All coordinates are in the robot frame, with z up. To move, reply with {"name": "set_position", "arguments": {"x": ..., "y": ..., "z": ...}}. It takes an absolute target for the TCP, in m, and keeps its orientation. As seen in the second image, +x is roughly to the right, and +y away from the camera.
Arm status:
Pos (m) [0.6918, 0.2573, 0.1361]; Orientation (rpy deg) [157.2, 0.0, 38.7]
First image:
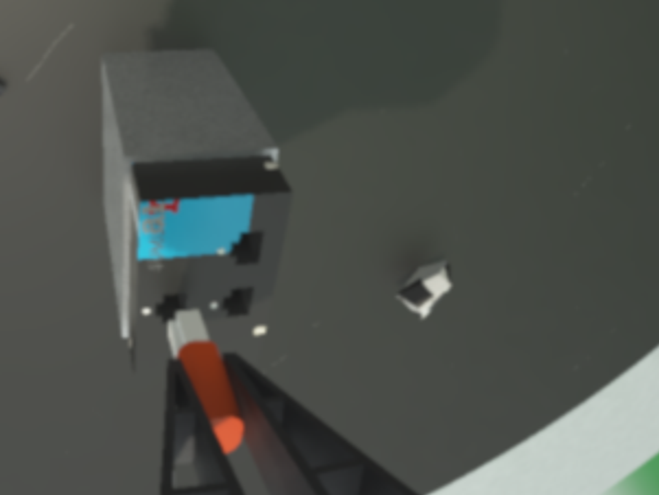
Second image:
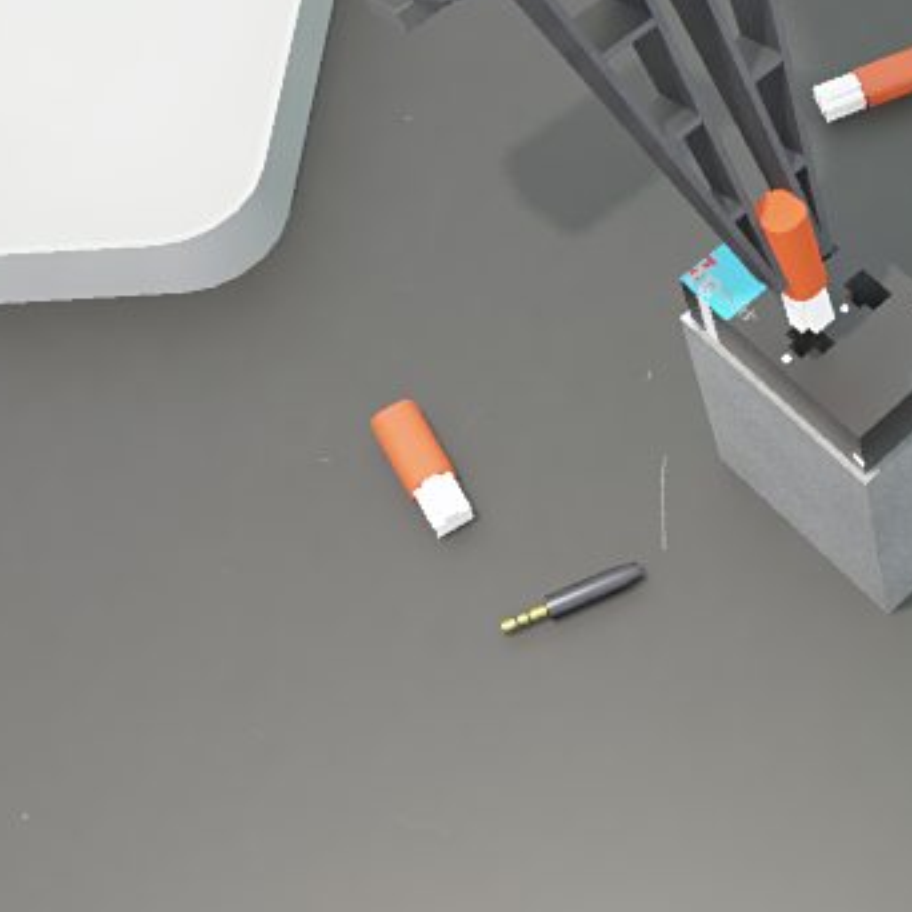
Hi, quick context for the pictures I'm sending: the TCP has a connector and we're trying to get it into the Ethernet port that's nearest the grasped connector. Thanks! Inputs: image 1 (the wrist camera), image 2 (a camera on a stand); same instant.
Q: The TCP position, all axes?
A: [0.6918, 0.2573, 0.1361]

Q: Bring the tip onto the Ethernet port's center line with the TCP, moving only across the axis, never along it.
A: {"name": "set_position", "arguments": {"x": 0.6905, "y": 0.2552, "z": 0.1361}}
